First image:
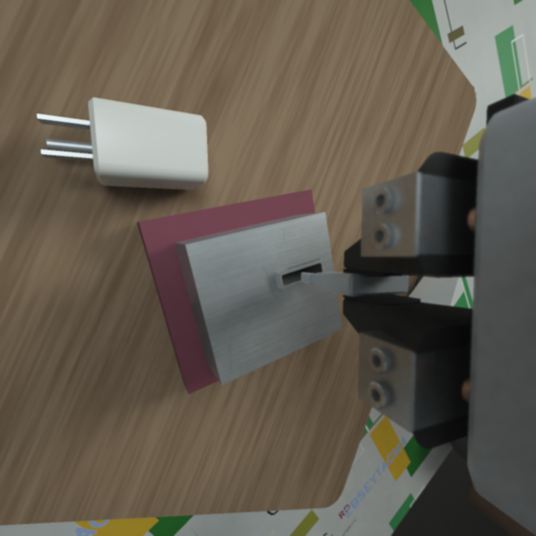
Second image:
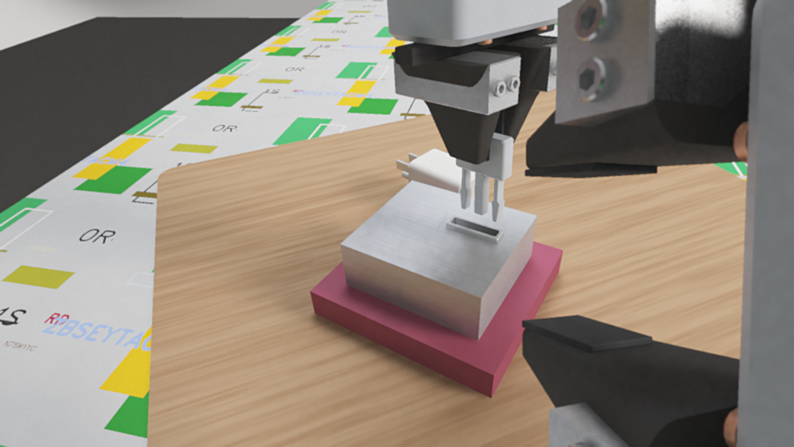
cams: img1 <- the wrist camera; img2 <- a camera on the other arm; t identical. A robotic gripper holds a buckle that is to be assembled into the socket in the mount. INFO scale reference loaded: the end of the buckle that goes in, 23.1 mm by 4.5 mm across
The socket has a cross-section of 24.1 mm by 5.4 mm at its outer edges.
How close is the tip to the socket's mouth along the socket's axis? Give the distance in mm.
9.7 mm
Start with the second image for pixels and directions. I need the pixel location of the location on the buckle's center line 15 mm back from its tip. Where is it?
(481, 184)
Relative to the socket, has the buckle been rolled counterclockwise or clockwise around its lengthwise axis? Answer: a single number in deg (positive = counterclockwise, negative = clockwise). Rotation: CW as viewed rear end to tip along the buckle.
-14.7
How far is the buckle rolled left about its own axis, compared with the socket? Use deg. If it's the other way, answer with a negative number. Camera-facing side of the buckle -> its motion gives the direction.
14.7
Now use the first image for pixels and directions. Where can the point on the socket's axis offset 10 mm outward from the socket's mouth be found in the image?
(314, 276)
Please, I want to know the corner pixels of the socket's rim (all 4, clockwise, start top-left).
(281, 275), (321, 262), (322, 272), (283, 286)
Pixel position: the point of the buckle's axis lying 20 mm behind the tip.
(347, 280)
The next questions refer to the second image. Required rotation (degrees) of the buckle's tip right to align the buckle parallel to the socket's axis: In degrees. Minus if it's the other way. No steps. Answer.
-1.6
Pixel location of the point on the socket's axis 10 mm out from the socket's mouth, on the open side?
(475, 209)
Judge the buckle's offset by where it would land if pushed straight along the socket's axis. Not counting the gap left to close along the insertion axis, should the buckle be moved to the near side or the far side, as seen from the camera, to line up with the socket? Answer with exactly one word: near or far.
far
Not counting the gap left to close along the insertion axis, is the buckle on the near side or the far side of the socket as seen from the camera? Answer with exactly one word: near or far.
near
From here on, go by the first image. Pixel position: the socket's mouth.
(302, 273)
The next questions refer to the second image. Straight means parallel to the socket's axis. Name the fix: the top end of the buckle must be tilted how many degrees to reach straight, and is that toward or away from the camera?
6.3 degrees toward the camera
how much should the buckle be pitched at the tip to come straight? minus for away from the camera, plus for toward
-6.3°
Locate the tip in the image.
(480, 213)
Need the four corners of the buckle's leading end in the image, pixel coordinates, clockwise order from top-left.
(460, 208), (466, 204), (502, 218), (496, 222)
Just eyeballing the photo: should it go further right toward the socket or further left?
It should go further left.
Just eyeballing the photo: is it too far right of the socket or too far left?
It's too far right.
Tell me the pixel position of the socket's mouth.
(474, 226)
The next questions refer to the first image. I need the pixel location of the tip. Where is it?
(320, 277)
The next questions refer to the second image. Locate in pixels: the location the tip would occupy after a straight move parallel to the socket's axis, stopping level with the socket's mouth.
(479, 229)
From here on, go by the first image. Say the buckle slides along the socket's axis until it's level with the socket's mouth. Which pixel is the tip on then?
(308, 274)
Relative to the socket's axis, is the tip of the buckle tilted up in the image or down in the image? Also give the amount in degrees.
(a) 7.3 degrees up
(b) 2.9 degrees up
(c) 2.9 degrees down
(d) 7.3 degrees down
c
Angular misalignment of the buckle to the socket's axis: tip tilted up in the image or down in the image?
down
